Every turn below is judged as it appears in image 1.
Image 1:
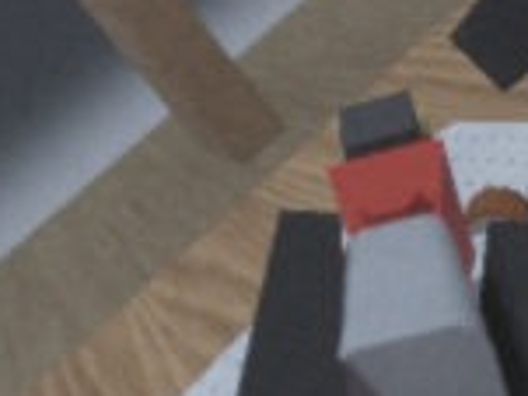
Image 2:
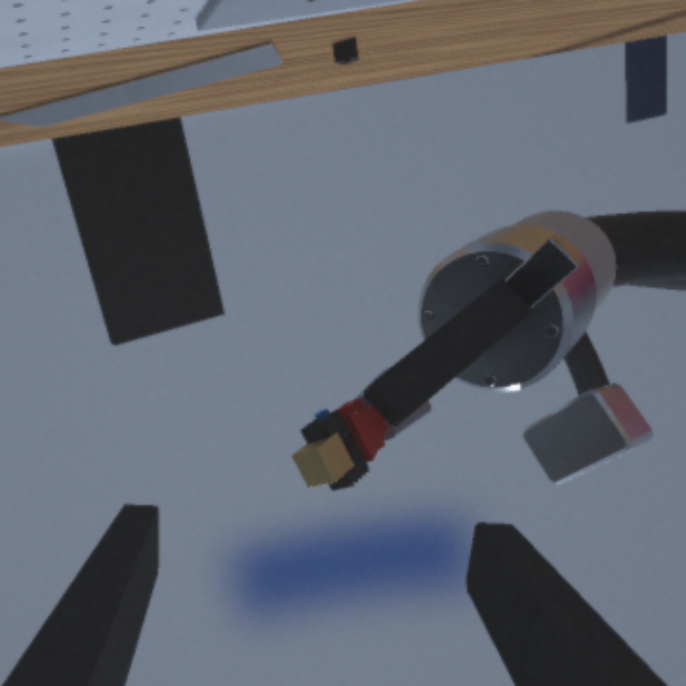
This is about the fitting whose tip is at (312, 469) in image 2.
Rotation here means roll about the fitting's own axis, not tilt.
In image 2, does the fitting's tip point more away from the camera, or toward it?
Toward
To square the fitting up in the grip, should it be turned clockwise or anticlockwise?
Clockwise
